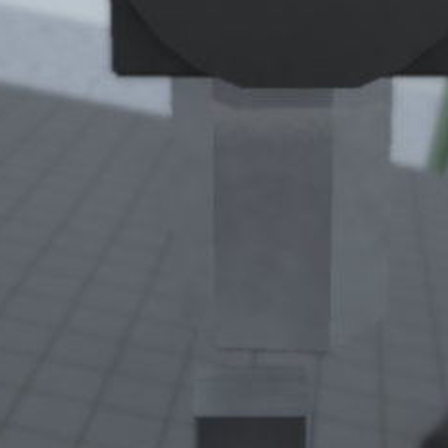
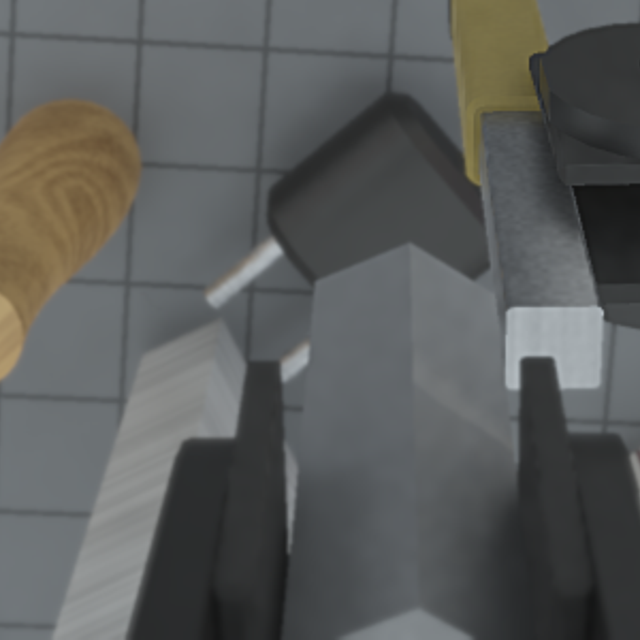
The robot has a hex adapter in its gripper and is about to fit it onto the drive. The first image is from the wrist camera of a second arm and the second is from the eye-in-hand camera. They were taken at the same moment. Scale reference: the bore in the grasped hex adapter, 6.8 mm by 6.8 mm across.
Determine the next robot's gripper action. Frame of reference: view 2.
Roll the hex adapter 6° counterclockwise, as seen from its rear end. Move the hex adapter 10 mm right and 3 mm to the far side. Then slide it straight on.
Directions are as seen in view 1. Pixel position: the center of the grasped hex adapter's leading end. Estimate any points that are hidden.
(279, 316)
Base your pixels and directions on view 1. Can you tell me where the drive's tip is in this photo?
(251, 389)
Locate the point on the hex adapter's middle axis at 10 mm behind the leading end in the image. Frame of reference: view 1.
(280, 163)
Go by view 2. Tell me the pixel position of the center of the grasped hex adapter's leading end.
(400, 329)
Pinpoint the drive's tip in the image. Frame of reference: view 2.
(553, 348)
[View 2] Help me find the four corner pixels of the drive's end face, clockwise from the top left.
(506, 307), (603, 306), (600, 388), (505, 389)
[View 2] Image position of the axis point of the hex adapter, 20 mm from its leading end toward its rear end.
(403, 571)
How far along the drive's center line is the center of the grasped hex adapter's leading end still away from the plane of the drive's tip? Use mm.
0 mm
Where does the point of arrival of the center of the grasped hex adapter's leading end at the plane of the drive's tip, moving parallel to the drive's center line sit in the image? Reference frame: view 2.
(400, 327)
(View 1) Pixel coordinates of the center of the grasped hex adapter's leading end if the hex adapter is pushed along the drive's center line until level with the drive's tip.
(279, 318)
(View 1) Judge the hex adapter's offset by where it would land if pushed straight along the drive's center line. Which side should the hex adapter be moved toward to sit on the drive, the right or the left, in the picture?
left
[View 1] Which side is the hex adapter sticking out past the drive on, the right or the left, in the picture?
right
